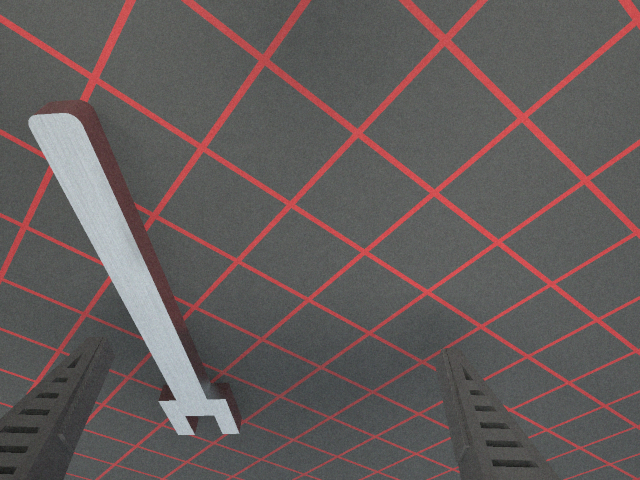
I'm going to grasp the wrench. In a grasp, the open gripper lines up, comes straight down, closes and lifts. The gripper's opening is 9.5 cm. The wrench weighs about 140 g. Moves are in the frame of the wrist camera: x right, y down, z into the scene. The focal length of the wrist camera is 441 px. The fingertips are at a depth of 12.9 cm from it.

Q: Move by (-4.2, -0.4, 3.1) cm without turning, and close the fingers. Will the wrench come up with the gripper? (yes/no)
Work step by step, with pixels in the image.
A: Open fingertips: (37, 314) and (300, 323)
Their height above the table: 0.3 cm
Way in: clear.
The fingers overlap it by 0.5 cm from their tips.
Width at the pads: 1.3 cm
Once gripped, the pads press on it head-on.
Weight: about 140 g
Center of mass: (164, 331), 0.6 cm horizontally from the middle of where it's gripped
The pads can hold that.
Answer: yes

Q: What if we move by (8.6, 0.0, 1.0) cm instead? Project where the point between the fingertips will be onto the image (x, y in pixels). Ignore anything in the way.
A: (550, 343)

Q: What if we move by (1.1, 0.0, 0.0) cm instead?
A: (312, 351)
